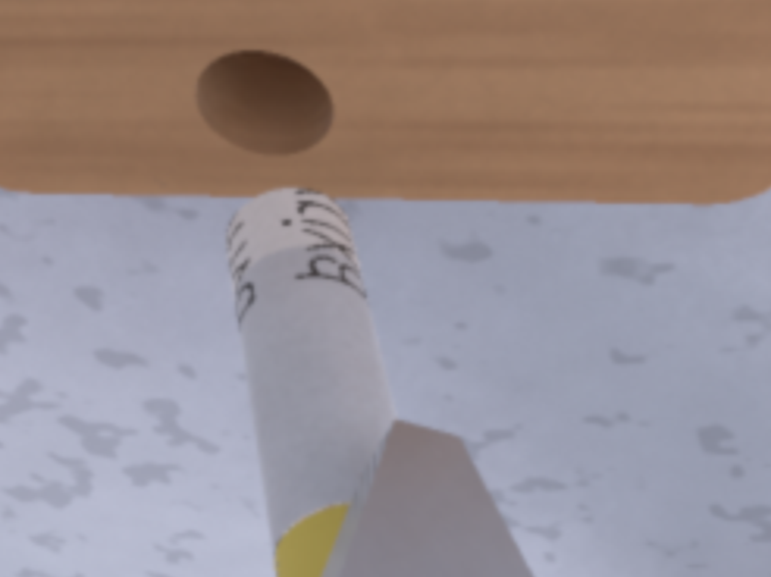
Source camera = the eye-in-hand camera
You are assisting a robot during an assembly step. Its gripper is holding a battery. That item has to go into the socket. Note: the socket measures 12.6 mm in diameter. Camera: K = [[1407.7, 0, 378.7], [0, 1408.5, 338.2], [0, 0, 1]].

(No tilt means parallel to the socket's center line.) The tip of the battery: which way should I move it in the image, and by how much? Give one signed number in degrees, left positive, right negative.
-15°

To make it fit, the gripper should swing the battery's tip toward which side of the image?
Right

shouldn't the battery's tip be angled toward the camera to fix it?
yes

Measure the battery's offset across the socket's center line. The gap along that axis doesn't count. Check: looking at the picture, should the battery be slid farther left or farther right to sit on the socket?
Farther left

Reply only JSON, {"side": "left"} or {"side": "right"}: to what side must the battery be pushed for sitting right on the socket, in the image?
{"side": "left"}
